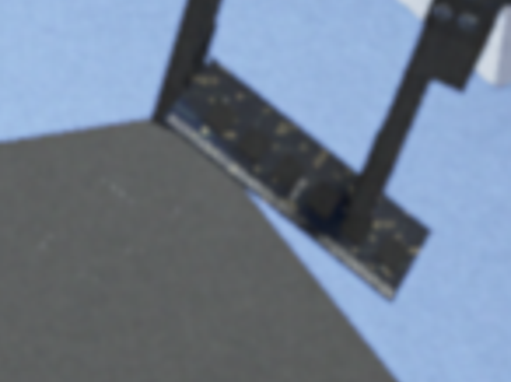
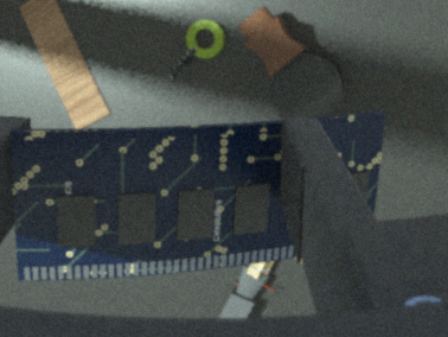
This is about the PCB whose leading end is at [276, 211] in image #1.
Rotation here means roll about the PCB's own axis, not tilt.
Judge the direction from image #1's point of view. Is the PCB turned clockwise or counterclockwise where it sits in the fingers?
clockwise
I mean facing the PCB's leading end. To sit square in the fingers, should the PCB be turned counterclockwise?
yes
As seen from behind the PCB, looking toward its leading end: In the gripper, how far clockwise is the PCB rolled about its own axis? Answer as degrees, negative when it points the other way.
-16.7
